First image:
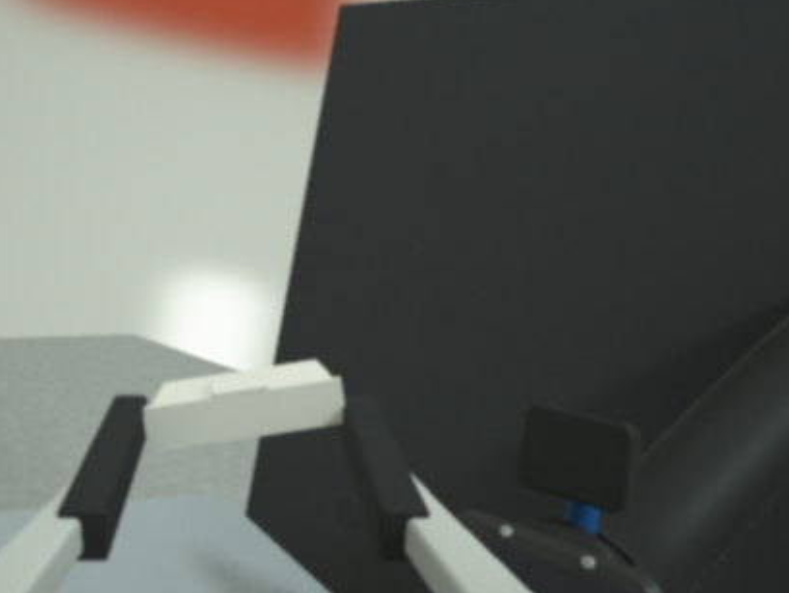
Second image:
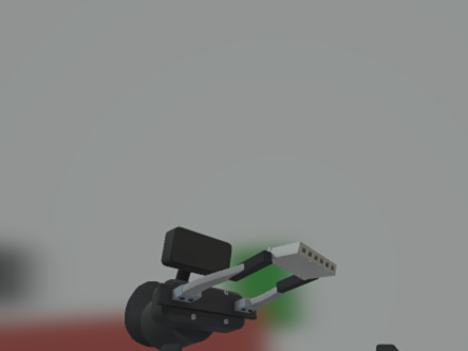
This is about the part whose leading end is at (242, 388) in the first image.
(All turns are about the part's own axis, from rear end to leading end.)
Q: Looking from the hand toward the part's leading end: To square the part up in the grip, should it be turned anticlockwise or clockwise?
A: clockwise
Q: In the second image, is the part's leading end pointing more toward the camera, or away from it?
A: toward
